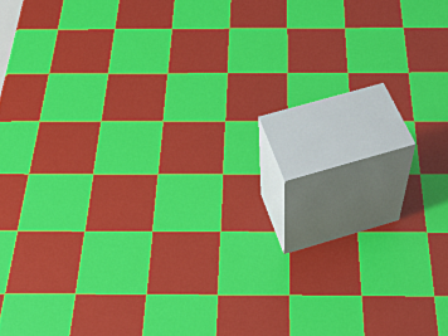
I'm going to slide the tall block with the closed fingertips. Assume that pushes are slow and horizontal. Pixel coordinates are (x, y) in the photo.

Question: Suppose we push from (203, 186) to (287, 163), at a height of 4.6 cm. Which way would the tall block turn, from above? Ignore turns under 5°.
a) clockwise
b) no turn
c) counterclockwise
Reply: b

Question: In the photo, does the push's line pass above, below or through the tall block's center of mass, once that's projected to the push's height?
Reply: Through it
